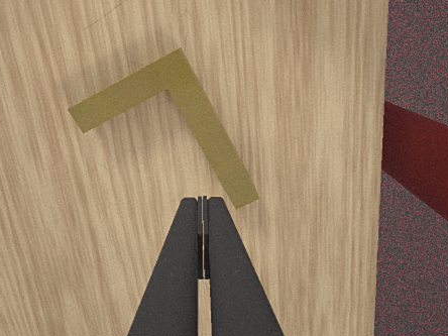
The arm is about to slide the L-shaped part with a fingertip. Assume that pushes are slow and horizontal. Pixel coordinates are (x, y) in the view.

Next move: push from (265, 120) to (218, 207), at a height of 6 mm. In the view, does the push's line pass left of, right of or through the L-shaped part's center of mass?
Right of it

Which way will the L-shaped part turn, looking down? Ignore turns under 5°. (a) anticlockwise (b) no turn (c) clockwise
c
